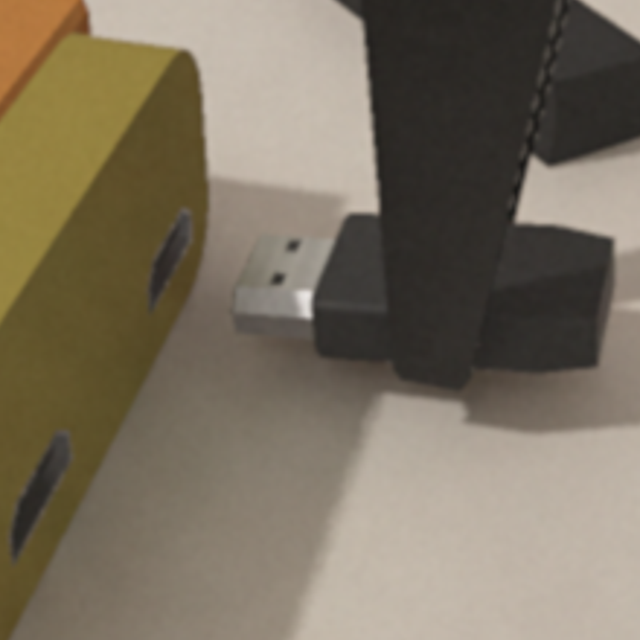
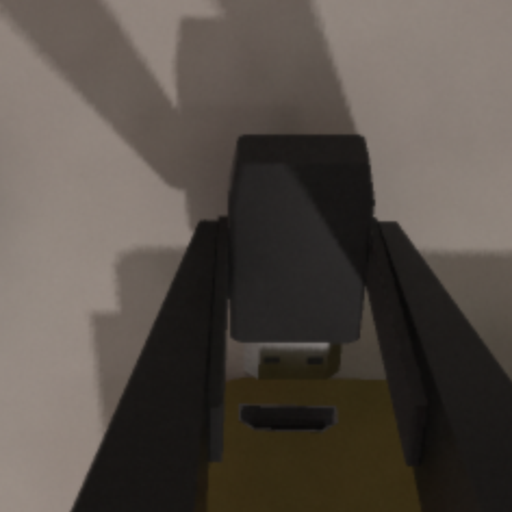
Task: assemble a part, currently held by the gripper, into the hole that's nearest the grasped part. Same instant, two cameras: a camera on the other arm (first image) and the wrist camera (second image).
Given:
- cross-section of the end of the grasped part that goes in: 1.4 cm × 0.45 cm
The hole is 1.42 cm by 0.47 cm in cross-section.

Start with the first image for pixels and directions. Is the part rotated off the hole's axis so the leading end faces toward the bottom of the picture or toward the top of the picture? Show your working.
Leading end at (249, 277)
30 mm back along its center line: (526, 296)
If it were straight, that would be at (526, 317)
The difference has a component of 21.5 px toward the top of the picture
At about 9.5 px/mm, that's 21.5 / 9.5 = 2.3 mm
Its back end leans asin(2.3 / 30) = 4° that way, so its leading end points toward the bottom of the picture
Final answer: Down
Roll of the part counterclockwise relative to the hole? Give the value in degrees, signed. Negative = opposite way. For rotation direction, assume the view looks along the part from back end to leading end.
1
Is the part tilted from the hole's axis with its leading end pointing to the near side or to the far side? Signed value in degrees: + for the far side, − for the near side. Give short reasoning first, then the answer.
If it were straight, the part would be seen about 76° from end-on
It's seen about 73° from end-on
Its back end leans 76 - 73 = 3° to the near side, so its leading end points to the far side
Final answer: 3
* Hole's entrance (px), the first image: (169, 254)
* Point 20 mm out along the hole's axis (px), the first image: (353, 281)
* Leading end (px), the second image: (291, 369)
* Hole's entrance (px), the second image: (287, 418)
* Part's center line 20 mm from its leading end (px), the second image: (296, 265)
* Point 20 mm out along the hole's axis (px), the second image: (292, 313)
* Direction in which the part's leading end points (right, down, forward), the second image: [0.02, 0.80, 0.59]
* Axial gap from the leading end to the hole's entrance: 8.7 mm
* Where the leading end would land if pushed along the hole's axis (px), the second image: (289, 412)
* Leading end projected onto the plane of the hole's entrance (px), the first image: (169, 265)
